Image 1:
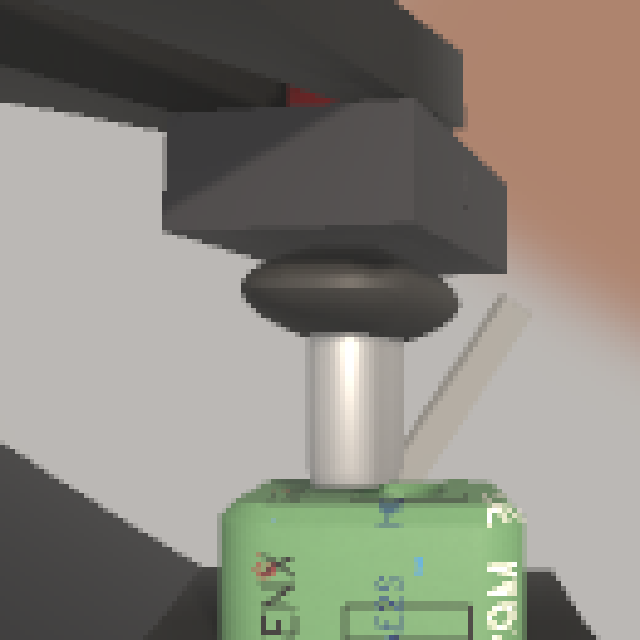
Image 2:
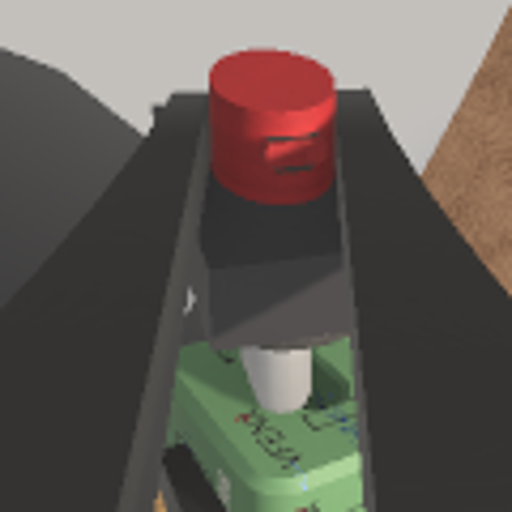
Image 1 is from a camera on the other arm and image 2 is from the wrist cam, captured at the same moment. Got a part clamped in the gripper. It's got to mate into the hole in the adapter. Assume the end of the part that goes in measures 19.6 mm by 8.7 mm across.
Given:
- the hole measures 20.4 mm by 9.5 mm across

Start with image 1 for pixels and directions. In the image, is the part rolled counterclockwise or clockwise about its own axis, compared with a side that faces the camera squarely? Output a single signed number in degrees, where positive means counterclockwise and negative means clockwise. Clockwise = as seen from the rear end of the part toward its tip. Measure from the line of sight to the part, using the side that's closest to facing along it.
-17.7
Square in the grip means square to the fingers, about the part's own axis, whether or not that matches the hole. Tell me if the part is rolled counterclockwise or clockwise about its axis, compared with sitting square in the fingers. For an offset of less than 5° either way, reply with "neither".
counterclockwise
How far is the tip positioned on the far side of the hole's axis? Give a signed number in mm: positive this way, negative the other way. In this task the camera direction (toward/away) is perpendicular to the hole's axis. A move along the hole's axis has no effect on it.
-1
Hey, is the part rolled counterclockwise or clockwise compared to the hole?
clockwise
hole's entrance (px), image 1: [399, 489]
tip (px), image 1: [357, 481]
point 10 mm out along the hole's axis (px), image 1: [399, 411]
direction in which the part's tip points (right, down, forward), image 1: [0.00, 0.97, -0.26]
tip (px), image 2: [274, 380]
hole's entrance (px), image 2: [298, 371]
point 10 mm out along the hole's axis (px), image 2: [298, 327]
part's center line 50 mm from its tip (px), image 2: [271, 119]
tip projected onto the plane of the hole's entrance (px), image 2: [274, 385]
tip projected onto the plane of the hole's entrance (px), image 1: [357, 489]
